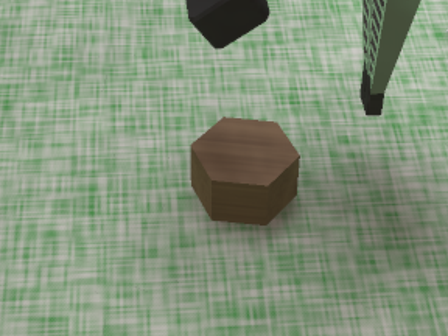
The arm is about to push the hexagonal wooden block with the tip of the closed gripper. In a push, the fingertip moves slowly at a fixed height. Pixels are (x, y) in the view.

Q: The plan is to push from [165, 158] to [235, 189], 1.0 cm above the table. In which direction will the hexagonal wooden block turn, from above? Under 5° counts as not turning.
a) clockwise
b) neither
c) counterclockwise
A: c

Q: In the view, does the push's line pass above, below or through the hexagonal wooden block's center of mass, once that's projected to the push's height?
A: Below it

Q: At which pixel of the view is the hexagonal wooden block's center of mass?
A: [244, 170]

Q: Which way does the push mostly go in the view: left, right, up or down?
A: right
